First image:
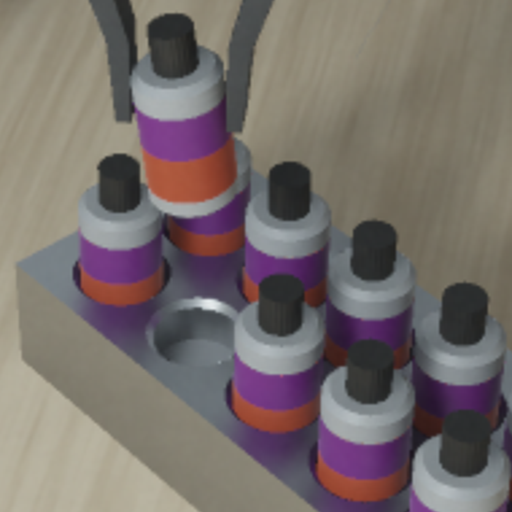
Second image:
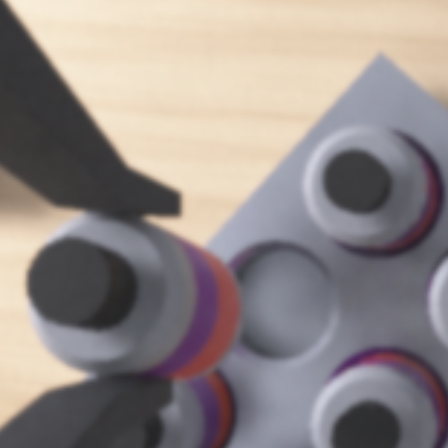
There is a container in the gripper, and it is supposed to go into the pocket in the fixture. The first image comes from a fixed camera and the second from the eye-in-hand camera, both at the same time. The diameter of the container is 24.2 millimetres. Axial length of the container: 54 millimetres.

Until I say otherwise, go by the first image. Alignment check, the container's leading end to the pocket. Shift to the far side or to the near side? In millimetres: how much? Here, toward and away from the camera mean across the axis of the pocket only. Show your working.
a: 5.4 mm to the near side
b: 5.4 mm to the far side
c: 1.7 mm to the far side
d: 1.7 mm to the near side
The first image: leading end at (194, 193), pocket at (197, 332)
The second image: leading end at (182, 313), pocket at (275, 304)
Let g be the gap along the axis, d the offset away from the first image's camera, and s the offset to the right in the first image
s ≈ -0.8 mm
In the first image it looks 36.9 mm out along the axis: 0.74 g + 0.67 d = 36.9
In the second image it looks 16.8 mm out along the axis: 0.21 g - 0.98 d + 0.05 s = 16.8
Solving: g = 54.8 mm, d = -5.4 mm
So: b
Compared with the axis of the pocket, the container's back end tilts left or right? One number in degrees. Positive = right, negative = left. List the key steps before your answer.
Leading end at (194, 193)
50 mm back along its center line: (171, 38)
If it were straight, that would be at (195, 39)
The difference has a component of 23.6 px left
At about 3.97 px/mm, that's 23.6 / 3.97 = 5.9 mm
Its back end leans asin(5.9 / 50) = 7° that way, so its leading end points right
So: -7
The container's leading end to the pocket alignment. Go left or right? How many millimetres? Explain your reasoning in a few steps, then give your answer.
Leading end at (194, 193), pocket at (197, 332)
Gap along the axis ≈ 54.8 mm
Pushed straight in, it lands at (194, 344)
Its miss has a component of 2.7 px left
Scale that way ≈ 3.53 px/mm
Offset = 2.7 / 3.53 = 0.8 mm
So: right, 0.8 mm
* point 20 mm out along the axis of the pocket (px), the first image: (197, 279)
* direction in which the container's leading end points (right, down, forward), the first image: [0.15, 0.74, 0.66]
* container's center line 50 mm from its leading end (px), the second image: (77, 283)
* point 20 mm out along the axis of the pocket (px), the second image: (255, 307)
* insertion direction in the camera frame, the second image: [0.25, 0.06, 0.97]
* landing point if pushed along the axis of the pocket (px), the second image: (252, 303)
